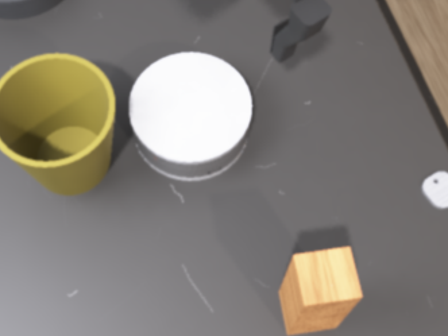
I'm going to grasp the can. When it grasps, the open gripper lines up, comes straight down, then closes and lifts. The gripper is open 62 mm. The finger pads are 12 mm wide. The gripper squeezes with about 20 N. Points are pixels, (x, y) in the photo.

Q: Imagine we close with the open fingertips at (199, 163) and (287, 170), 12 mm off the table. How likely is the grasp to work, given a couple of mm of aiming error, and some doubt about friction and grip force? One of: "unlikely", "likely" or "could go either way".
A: unlikely
